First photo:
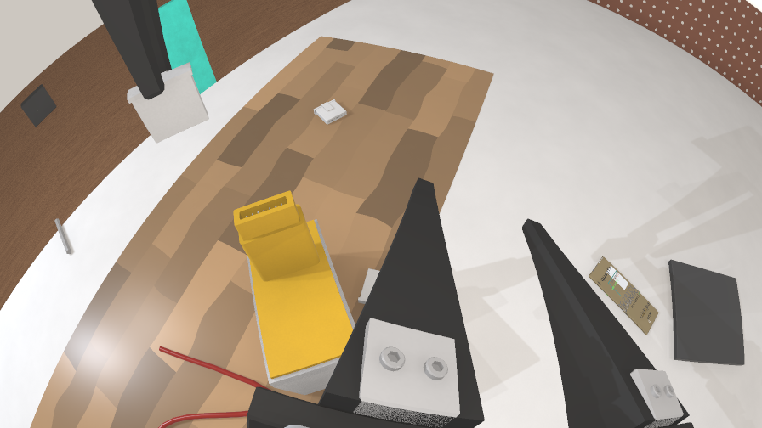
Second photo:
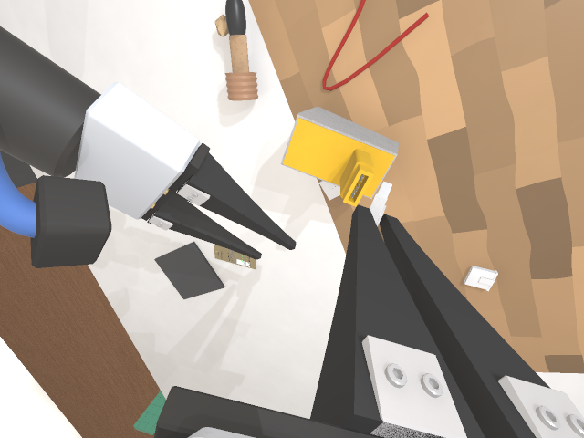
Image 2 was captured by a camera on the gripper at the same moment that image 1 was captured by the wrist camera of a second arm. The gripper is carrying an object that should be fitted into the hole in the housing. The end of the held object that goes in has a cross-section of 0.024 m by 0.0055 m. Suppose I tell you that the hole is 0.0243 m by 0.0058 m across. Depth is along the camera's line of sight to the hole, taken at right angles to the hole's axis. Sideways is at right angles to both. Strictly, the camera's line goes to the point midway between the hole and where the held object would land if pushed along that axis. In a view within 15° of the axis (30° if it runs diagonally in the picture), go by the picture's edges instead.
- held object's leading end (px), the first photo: (181, 127)
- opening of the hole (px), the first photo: (262, 207)
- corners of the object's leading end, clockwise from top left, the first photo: (155, 135), (207, 111), (209, 119), (156, 144)
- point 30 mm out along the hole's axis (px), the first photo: (240, 156)
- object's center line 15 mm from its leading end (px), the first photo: (167, 100)
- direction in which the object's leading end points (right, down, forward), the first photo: [-0.06, 0.50, 0.86]
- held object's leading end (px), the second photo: (380, 200)
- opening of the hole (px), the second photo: (358, 188)
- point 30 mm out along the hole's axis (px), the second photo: (360, 207)
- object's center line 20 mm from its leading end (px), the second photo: (373, 214)
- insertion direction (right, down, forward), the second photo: [0.13, -0.52, 0.84]
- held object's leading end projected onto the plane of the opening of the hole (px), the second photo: (371, 168)
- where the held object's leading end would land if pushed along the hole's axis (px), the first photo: (227, 218)

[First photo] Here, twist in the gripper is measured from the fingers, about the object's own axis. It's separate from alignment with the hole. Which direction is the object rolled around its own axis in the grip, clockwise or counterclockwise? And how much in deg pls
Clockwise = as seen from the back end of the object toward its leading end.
counterclockwise, 8°

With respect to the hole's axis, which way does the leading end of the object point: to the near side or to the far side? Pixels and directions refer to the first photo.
far side

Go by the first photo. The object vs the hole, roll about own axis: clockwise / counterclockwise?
counterclockwise

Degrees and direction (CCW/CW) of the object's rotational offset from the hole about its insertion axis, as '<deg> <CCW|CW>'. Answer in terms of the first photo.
8 CCW
